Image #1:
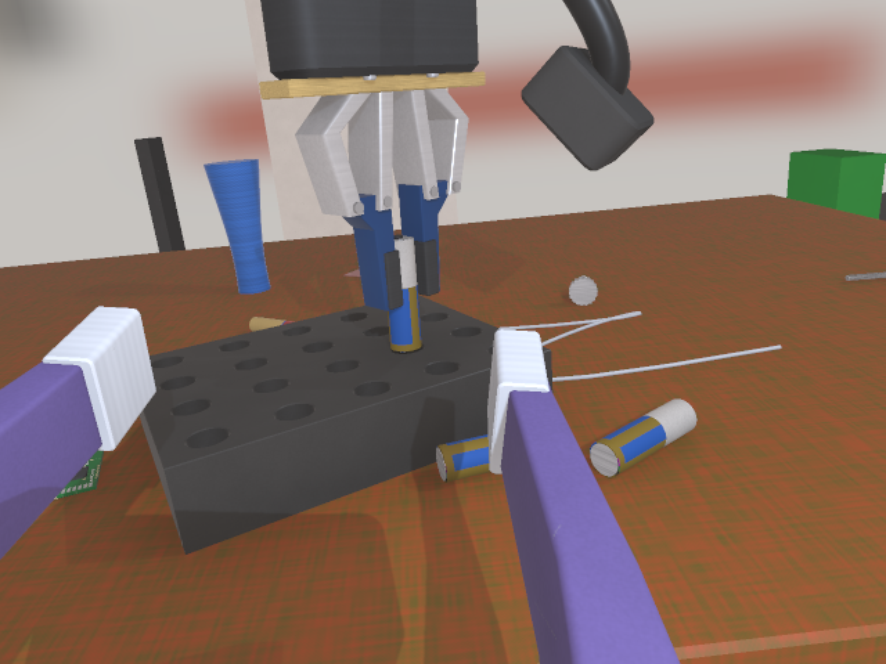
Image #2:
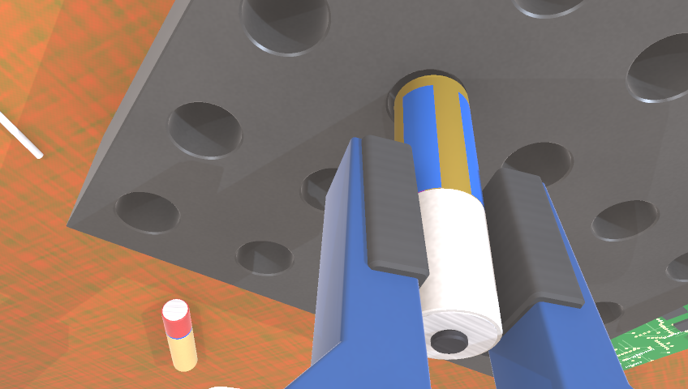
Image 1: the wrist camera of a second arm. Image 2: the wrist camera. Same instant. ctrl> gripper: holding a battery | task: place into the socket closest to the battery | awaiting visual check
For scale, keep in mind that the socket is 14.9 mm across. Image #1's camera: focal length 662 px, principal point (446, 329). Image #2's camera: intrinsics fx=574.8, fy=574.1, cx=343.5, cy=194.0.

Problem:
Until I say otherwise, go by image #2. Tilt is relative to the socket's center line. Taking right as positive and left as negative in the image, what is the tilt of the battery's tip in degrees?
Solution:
3°
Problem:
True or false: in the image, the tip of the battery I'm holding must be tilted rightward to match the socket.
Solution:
False
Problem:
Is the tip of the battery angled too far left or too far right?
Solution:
Too far right
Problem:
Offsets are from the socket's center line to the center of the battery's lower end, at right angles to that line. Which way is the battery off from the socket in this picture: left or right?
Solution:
right
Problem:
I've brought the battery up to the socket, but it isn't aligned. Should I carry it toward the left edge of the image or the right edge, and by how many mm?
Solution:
The left edge, 0.9 mm
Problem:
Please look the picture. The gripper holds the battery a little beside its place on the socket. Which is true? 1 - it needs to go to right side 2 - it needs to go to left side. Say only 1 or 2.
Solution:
2
